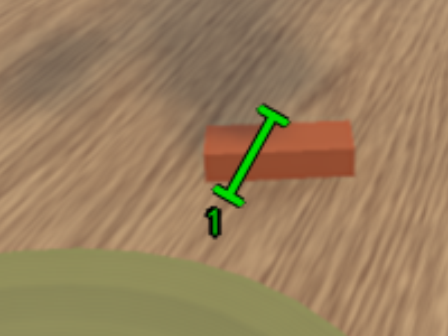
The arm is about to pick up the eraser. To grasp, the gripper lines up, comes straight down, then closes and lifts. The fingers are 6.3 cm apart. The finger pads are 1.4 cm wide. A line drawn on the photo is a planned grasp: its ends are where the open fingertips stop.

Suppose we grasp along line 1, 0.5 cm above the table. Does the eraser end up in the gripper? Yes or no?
Yes
